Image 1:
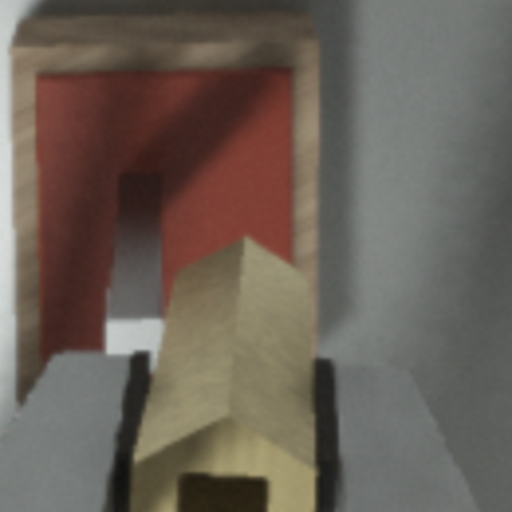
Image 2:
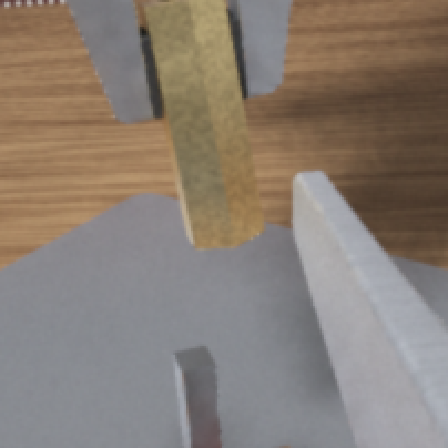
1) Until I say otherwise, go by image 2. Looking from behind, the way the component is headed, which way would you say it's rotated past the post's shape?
Clockwise.

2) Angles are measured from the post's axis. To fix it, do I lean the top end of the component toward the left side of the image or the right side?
Right side

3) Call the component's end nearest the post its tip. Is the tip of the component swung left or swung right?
It's swung right.

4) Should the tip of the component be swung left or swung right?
It should be swung left.

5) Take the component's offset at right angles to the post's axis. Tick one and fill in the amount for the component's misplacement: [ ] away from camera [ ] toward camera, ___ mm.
Away from camera, 14.6 mm

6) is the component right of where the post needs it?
yes

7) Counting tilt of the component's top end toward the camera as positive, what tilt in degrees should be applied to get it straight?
6°
